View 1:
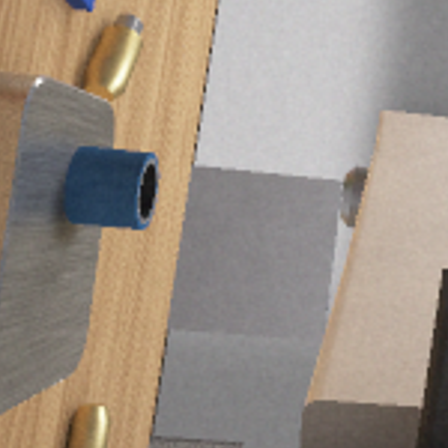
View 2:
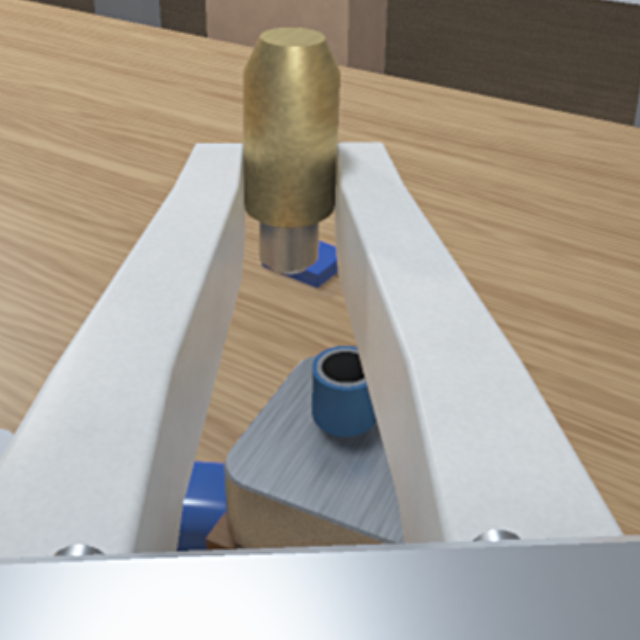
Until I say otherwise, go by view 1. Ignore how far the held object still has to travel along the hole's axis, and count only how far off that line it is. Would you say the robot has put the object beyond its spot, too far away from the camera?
No

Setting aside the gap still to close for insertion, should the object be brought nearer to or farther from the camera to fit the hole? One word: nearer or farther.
farther

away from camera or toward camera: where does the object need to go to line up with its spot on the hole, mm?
away from camera, 25 mm

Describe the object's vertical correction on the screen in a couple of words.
Move it down
